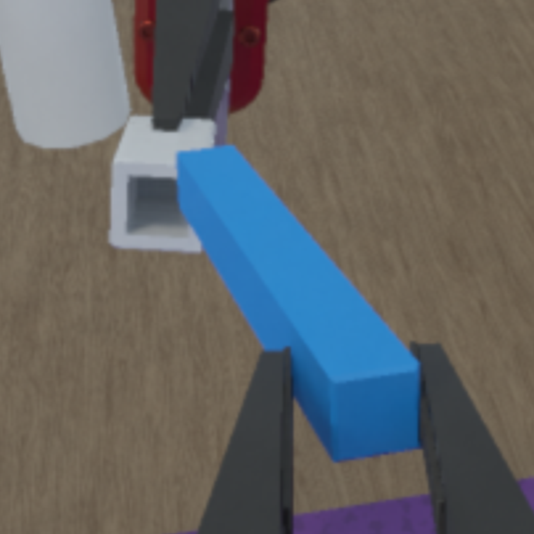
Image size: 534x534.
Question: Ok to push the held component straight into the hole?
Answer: Not yet. Swing the held component's tail end 13° to the left and 6° further from the camera, pivoting on its leading end. Twist it 7° clockwise, as seen from its tail end. Move the held component 5.9 mm to the left and 9.4 mm further from the camera. Then slide it straight in.
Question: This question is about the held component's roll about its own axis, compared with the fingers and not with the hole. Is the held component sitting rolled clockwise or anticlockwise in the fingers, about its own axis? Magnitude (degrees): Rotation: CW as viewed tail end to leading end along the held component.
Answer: 0°
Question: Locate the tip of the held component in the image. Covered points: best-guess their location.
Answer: x=205, y=175
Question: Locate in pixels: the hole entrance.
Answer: x=158, y=206
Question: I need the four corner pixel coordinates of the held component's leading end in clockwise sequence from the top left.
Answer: x=178, y=153, x=228, y=147, x=232, y=197, x=181, y=203
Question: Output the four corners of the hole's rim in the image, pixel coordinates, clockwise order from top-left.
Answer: x=127, y=174, x=191, y=178, x=188, y=238, x=125, y=234
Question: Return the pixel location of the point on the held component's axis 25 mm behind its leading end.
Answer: x=241, y=226
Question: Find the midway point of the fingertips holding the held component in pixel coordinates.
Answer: x=350, y=362
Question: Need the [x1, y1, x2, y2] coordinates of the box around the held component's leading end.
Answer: [178, 147, 232, 203]
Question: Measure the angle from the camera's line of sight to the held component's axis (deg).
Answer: 19°
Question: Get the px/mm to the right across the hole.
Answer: 6.6
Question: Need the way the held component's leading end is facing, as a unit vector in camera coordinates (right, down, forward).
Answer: [-0.21, -0.21, 0.96]
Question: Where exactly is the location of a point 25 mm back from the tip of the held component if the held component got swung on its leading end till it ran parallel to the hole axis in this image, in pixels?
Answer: x=194, y=237
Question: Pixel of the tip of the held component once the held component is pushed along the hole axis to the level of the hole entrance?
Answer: x=208, y=157
